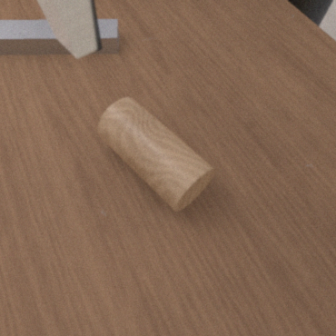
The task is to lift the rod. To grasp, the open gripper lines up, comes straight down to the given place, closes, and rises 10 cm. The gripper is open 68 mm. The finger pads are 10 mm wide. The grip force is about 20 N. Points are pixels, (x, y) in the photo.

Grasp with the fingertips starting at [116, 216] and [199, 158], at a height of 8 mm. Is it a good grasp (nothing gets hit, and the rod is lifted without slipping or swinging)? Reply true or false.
true
